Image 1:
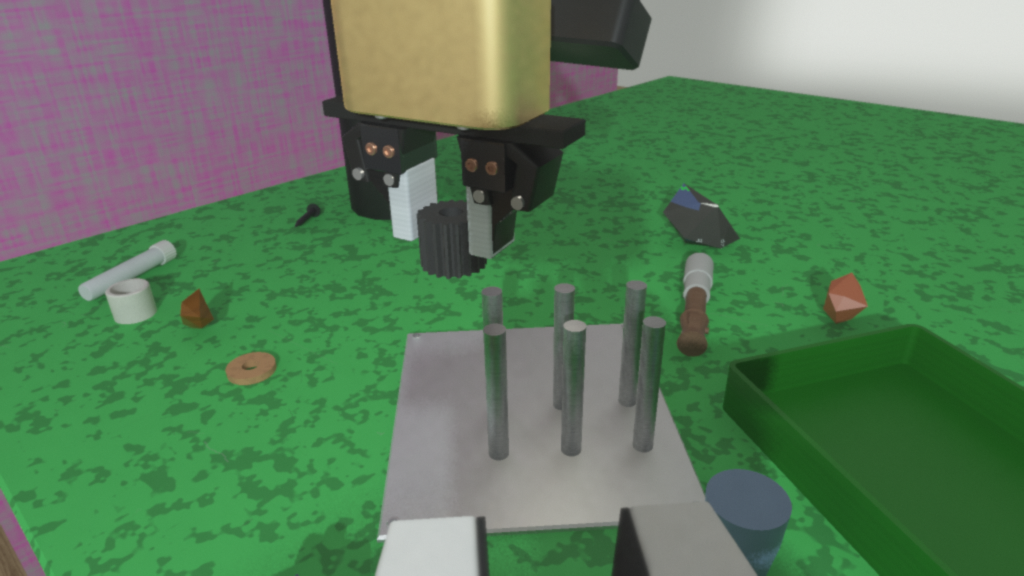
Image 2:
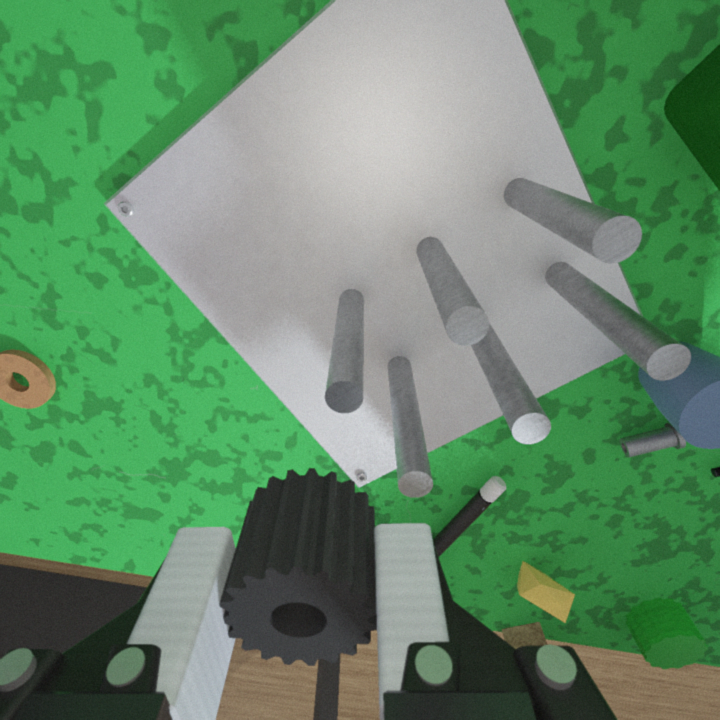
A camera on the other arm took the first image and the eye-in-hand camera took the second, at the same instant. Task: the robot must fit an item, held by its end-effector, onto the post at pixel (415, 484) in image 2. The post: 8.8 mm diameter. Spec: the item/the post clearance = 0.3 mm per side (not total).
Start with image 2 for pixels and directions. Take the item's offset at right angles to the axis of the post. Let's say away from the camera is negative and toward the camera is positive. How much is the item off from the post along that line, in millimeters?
+9 mm

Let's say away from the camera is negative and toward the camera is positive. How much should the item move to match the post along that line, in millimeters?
-9 mm

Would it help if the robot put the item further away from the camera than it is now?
Yes

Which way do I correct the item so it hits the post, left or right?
right
